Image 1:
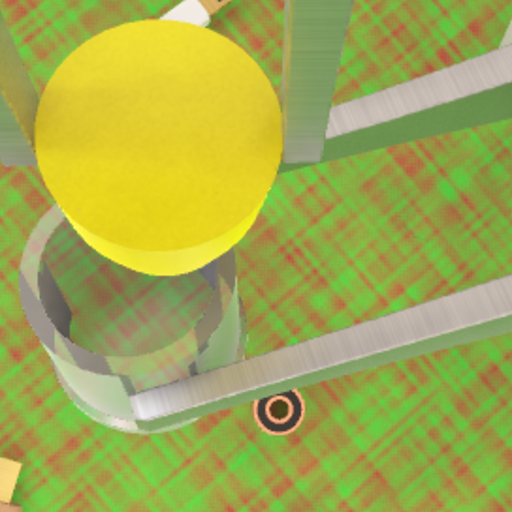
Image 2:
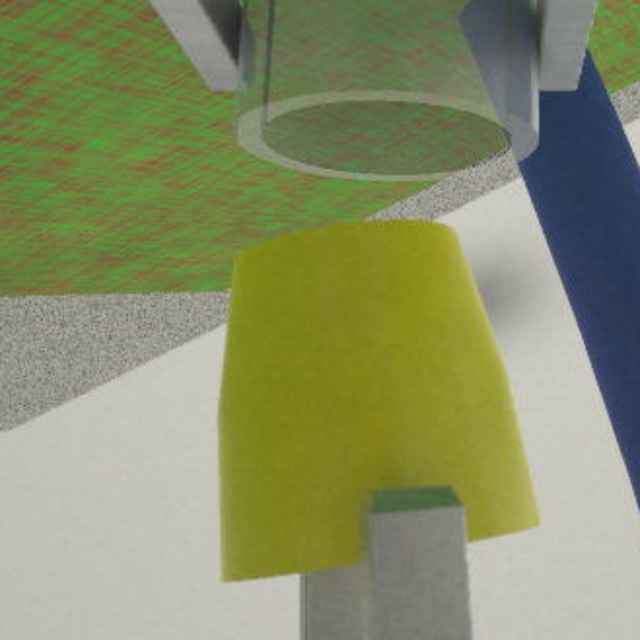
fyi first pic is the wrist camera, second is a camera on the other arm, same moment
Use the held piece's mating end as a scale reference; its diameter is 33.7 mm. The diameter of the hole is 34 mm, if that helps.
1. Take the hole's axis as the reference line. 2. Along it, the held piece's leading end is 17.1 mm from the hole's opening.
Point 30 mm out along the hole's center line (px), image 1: [105, 203]
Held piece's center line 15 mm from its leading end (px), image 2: [362, 374]
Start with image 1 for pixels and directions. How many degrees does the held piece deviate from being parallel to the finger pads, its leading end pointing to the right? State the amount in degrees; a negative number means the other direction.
-4
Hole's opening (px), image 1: [127, 270]
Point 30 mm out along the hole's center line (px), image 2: [381, 366]
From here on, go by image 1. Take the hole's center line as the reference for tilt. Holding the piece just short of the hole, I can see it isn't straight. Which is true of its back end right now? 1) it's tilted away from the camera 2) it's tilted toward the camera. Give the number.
2
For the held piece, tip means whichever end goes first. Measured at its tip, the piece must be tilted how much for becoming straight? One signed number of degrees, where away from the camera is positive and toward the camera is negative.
-9°
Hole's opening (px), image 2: [387, 142]
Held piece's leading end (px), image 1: [165, 201]
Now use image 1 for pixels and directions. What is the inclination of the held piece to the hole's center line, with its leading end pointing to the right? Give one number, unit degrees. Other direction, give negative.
-1
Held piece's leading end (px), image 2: [347, 251]
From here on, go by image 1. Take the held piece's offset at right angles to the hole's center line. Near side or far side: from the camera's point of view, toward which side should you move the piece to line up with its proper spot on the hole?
Near side
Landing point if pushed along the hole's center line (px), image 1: [173, 239]
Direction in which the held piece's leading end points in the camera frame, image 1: [-0.07, 0.28, 0.96]
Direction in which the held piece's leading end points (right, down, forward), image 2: [-0.16, -0.94, 0.31]
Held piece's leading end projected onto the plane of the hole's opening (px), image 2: [352, 118]
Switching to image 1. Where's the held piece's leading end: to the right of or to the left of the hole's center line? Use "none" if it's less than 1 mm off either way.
Right
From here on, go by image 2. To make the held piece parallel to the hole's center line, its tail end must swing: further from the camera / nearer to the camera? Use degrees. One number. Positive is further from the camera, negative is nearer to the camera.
+2
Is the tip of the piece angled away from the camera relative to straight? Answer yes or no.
yes
